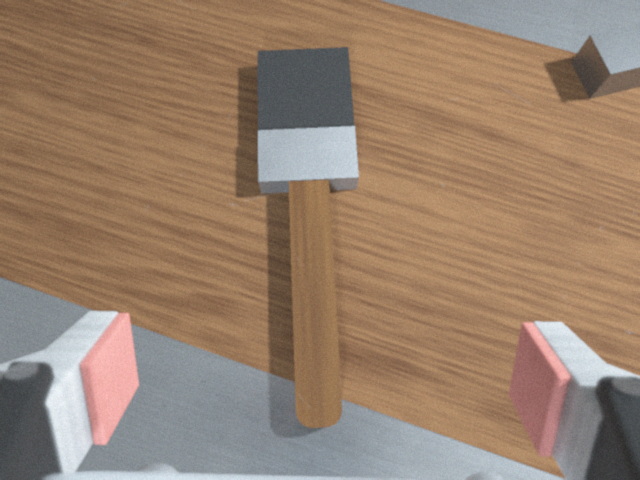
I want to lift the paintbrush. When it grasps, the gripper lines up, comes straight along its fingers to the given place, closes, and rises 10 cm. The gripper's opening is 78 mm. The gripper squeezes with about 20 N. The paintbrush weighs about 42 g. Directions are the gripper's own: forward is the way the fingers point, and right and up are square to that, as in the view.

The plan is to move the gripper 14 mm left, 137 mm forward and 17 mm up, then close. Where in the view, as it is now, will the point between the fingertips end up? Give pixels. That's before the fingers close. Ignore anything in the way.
(297, 142)

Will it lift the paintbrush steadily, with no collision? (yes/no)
no

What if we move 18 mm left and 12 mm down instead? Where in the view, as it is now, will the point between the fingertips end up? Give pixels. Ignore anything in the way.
(238, 399)

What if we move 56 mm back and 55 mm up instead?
(328, 124)

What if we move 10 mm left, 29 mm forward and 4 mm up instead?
(286, 274)

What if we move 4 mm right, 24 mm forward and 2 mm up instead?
(341, 294)

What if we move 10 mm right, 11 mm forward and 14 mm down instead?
(367, 379)
